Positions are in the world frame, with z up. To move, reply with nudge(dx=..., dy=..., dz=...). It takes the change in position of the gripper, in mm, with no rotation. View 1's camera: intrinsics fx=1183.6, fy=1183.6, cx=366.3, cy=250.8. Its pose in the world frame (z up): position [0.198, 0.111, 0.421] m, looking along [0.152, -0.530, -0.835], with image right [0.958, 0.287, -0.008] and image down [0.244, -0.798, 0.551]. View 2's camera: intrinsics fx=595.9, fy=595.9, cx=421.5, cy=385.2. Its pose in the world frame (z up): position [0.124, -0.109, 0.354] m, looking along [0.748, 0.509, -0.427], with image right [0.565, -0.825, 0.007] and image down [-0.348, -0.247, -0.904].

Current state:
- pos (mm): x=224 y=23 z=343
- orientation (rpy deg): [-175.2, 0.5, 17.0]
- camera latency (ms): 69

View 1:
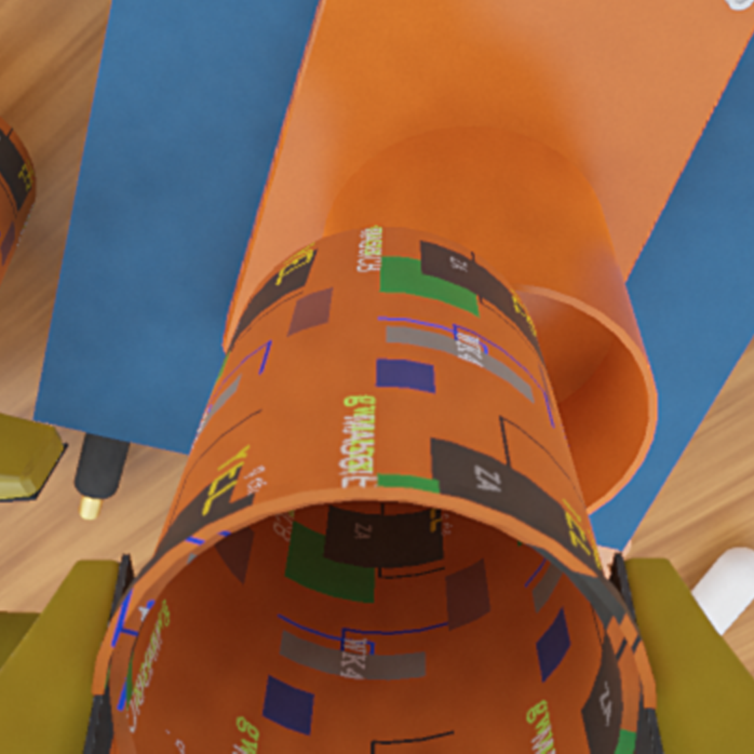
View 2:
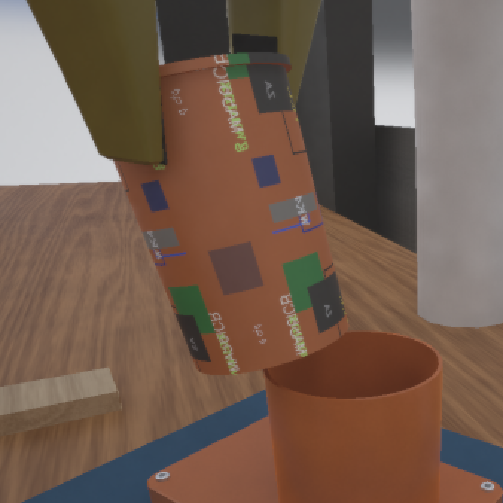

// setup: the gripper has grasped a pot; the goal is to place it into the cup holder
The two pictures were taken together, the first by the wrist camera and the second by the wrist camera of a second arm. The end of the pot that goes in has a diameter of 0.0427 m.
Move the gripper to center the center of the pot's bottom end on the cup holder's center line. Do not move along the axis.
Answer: nudge(dx=19, dy=-12, dz=0)
